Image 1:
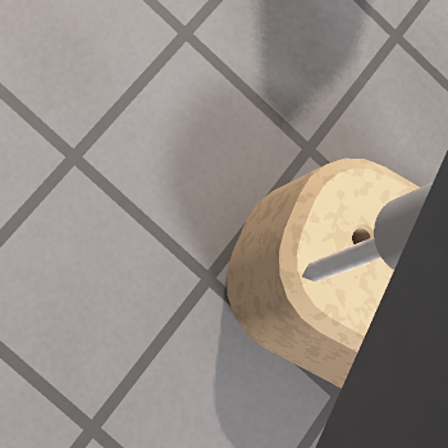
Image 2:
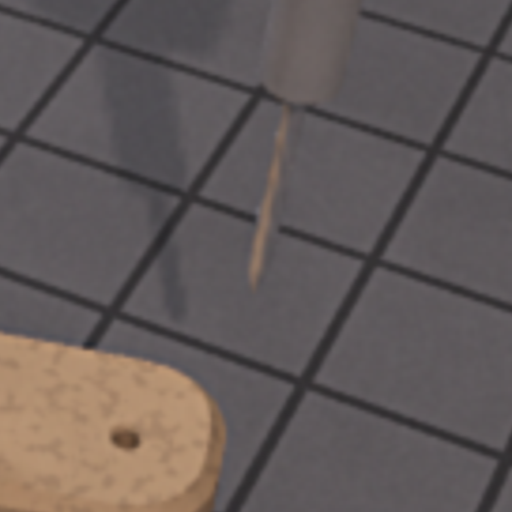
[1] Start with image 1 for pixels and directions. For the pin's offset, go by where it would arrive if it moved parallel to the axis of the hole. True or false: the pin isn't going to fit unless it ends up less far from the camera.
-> False
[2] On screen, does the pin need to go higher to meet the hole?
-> Yes
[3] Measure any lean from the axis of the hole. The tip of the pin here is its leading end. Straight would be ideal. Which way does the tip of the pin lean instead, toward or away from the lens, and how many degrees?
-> Away from the lens, 2°
